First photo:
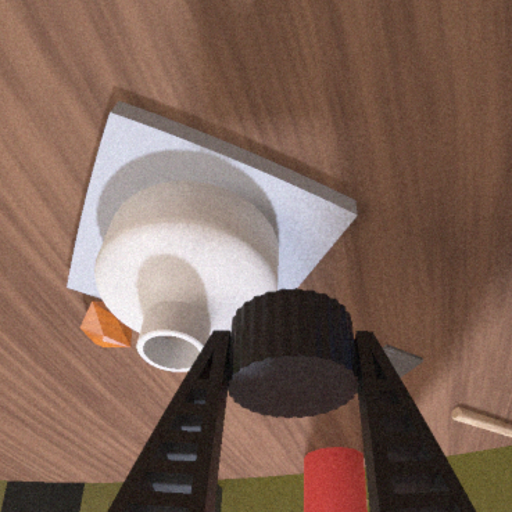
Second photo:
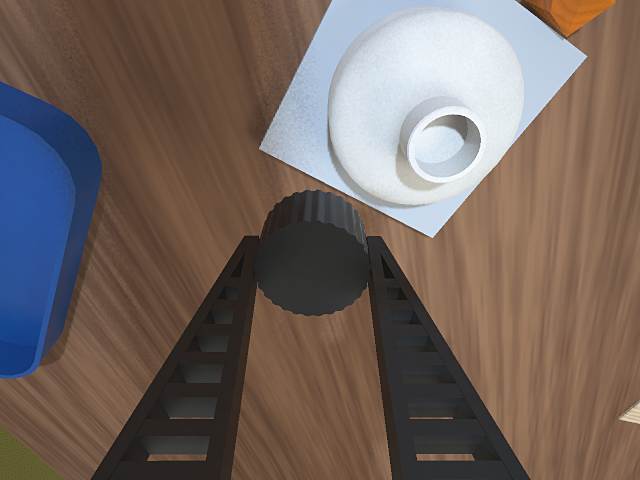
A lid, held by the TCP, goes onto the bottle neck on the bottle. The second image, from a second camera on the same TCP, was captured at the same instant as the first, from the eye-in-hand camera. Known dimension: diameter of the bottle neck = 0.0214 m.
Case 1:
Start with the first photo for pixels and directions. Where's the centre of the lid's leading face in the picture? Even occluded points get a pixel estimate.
(291, 327)
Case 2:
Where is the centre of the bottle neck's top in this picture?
(171, 353)
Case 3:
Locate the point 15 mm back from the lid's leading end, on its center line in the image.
(293, 382)
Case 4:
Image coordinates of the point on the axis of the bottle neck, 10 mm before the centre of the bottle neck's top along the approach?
(166, 382)
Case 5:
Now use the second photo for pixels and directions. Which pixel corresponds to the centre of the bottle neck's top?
(447, 147)
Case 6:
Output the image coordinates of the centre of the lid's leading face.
(314, 236)
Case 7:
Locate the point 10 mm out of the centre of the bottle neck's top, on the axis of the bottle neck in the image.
(458, 161)
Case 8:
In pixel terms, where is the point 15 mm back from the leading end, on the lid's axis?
(312, 267)
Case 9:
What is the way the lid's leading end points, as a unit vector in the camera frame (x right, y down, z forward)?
[0.02, -0.52, 0.86]
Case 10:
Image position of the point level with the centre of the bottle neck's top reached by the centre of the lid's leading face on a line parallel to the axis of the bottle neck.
(314, 221)
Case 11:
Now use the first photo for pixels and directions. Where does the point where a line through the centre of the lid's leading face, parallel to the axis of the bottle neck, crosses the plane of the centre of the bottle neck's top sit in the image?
(291, 301)
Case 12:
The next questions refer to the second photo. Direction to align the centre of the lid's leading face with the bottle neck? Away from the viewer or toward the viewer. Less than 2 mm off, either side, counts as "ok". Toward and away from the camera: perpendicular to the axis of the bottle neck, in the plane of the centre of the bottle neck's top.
Toward
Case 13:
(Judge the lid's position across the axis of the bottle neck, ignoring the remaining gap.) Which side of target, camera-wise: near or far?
Far.
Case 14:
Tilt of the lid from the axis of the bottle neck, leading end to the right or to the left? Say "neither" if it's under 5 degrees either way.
neither
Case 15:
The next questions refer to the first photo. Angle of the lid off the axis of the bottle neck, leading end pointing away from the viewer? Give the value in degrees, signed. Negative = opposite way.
-2
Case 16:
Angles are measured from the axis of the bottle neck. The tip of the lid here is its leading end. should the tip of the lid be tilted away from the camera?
yes
